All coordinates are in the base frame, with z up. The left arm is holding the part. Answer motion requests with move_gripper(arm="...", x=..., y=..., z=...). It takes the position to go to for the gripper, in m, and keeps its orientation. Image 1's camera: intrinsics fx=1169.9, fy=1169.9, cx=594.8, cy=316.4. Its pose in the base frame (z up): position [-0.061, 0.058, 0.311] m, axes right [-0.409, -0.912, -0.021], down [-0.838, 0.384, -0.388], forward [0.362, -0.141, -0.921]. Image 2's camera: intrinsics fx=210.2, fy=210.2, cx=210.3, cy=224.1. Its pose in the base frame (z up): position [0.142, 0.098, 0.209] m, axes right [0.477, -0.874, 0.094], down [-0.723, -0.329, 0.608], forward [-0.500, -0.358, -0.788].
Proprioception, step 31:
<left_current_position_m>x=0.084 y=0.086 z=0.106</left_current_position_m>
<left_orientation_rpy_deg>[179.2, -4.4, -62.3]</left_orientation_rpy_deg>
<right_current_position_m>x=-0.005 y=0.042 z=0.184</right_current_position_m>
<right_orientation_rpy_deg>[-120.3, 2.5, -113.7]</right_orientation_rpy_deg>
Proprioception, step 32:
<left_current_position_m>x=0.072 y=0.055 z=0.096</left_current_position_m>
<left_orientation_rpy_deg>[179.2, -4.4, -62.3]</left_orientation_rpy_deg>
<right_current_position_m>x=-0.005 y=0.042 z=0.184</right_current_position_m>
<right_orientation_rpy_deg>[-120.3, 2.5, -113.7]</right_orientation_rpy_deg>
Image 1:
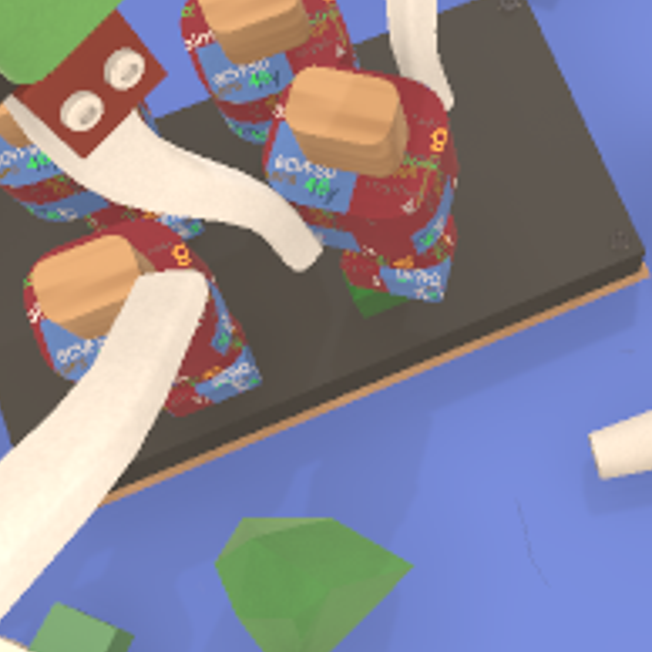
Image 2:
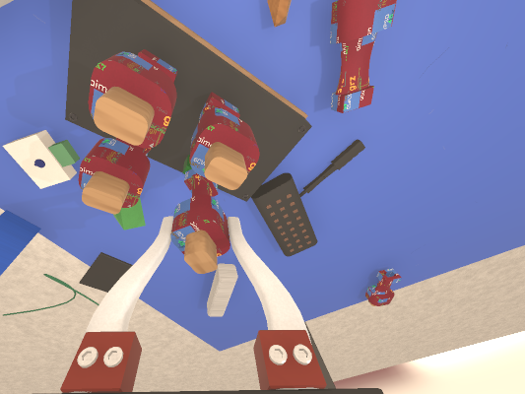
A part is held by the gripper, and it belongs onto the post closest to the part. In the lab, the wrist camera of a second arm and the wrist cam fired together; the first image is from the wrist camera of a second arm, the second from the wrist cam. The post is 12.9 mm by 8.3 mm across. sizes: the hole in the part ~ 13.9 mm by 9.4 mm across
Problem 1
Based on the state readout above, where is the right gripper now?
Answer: x=-0.005 y=0.042 z=0.184

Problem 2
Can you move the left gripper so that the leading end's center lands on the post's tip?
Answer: move_gripper(arm="left", x=0.072, y=0.064, z=0.095)

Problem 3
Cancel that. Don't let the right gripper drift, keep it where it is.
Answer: move_gripper(arm="right", x=-0.005, y=0.042, z=0.184)
